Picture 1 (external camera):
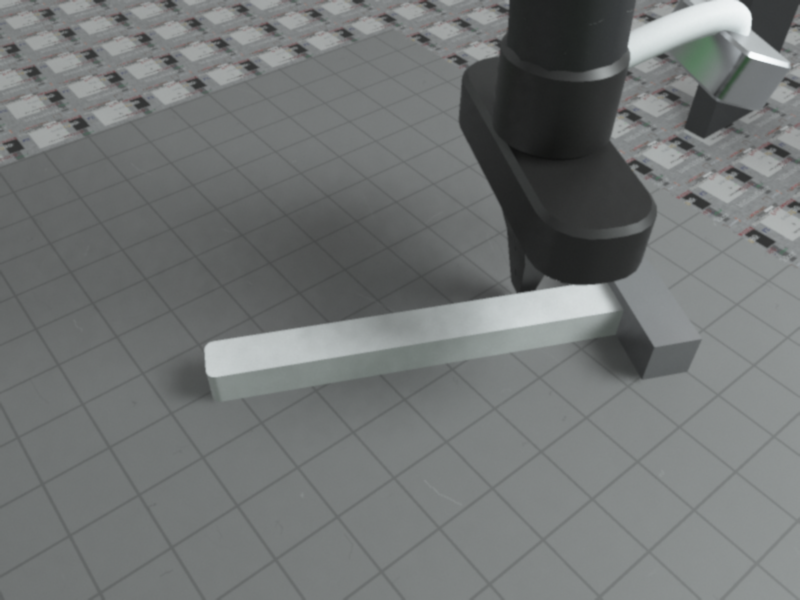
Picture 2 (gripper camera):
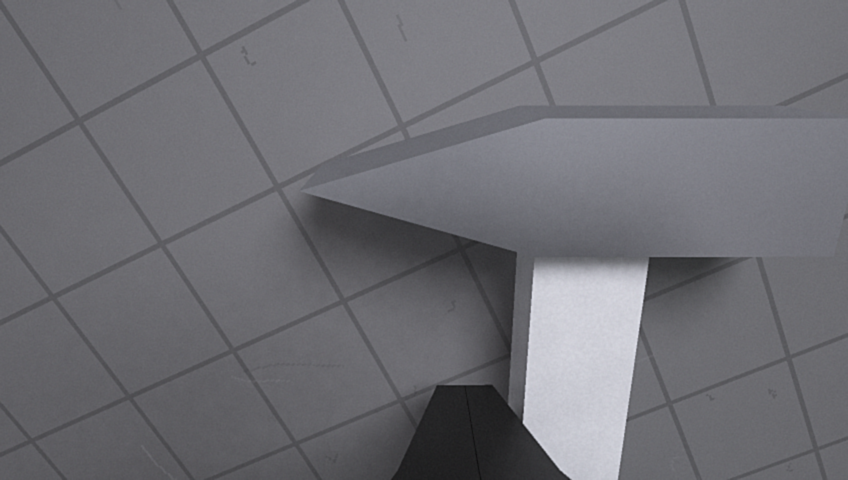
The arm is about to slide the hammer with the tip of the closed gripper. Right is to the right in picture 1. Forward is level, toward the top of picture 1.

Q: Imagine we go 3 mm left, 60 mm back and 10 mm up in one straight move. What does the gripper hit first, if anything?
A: The hammer
